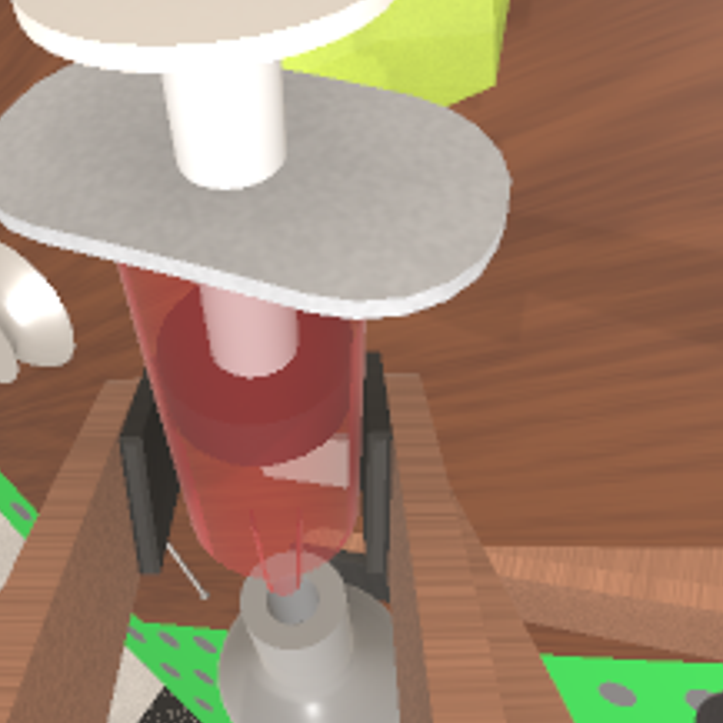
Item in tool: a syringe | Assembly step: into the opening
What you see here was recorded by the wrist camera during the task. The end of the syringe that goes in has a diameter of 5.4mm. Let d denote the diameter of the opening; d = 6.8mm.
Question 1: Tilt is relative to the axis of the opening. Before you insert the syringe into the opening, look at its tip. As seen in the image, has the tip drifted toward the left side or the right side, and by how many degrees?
The left side, 4.0 degrees

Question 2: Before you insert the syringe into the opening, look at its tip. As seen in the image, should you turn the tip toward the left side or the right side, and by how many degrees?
The right side, 4.0 degrees

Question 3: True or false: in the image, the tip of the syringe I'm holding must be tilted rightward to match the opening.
True
